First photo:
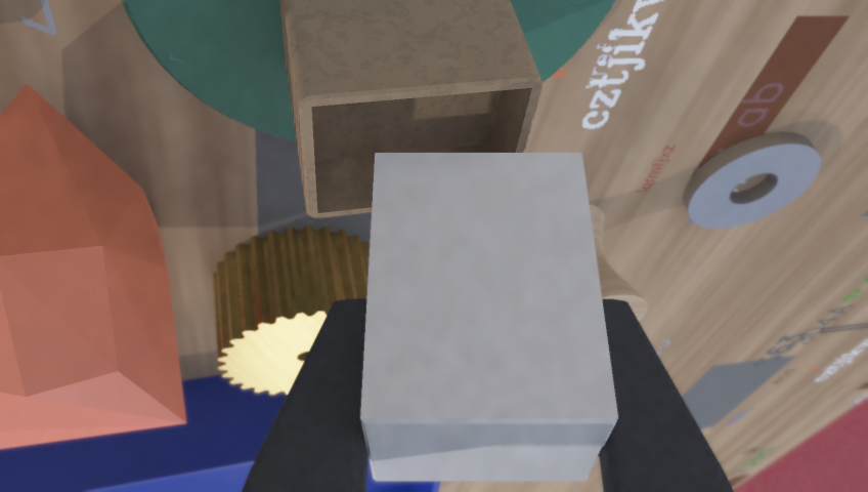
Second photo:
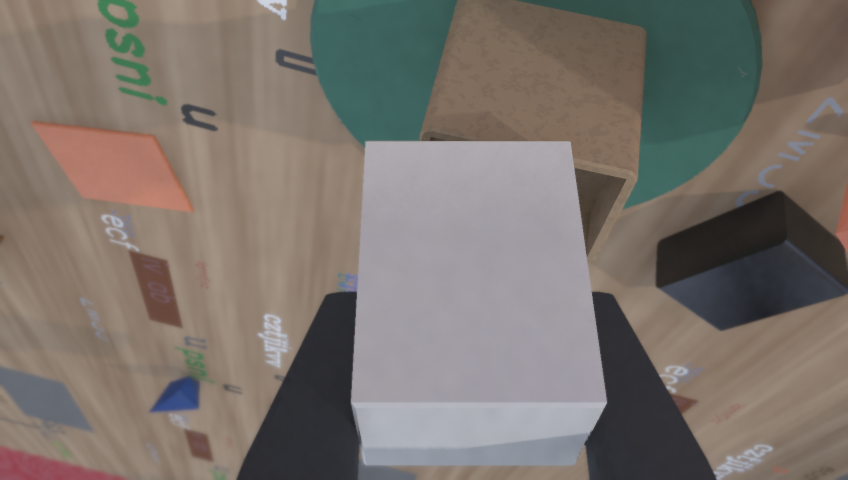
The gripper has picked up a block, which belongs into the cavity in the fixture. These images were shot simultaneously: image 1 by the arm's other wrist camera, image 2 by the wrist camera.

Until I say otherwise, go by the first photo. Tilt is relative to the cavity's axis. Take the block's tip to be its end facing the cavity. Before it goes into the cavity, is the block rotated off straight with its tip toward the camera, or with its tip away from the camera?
It's rotated with its tip away from the camera.

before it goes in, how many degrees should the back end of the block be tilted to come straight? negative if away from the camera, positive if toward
-2°

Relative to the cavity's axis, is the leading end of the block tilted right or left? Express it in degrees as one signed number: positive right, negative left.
+11

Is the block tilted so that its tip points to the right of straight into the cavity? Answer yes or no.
yes

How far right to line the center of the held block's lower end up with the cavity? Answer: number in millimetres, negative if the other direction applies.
-6.5

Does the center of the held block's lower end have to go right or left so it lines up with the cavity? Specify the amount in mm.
Left, 6.5 mm

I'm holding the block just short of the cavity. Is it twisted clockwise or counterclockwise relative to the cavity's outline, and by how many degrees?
Counterclockwise, 5 degrees.

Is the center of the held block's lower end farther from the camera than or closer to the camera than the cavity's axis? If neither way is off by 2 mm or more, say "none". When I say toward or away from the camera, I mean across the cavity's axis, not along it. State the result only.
Farther

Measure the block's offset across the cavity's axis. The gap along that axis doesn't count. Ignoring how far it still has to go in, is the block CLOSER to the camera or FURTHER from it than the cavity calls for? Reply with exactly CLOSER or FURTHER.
FURTHER
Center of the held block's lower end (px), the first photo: x=475, y=198
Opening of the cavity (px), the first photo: x=418, y=154
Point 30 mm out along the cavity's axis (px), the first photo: x=463, y=331
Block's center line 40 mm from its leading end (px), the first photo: x=484, y=450
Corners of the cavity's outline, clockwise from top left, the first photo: x=311, y=106, x=532, y=87, x=505, y=192, x=317, y=213
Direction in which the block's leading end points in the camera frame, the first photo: [0.00, -0.83, 0.56]
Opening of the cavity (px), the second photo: x=513, y=202
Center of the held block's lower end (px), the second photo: x=464, y=186
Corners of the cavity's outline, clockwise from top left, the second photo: x=430, y=136, x=626, y=179, x=585, y=259, x=418, y=222
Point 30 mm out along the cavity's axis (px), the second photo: x=485, y=364
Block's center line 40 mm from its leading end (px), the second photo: x=473, y=434
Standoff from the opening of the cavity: 4.2 mm
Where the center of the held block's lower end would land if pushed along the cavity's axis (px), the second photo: x=469, y=166
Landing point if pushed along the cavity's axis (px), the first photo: x=468, y=177
